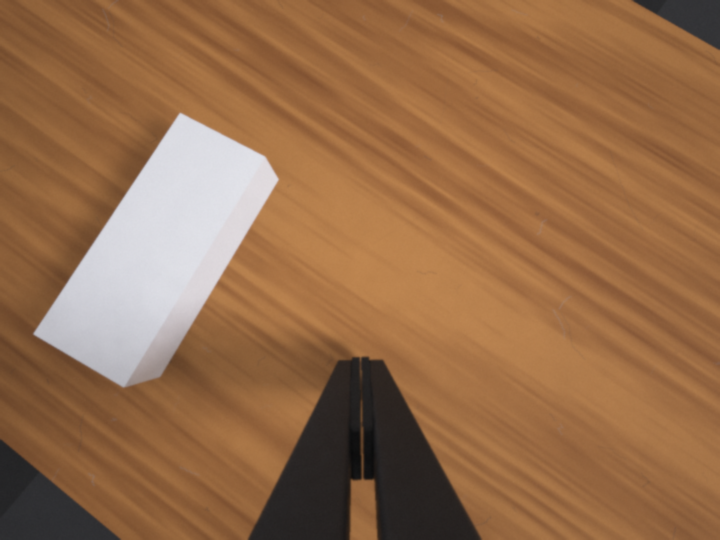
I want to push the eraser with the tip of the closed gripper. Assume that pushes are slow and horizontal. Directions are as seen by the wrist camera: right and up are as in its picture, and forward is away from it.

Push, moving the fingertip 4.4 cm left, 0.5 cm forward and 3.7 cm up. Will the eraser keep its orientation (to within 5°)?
No
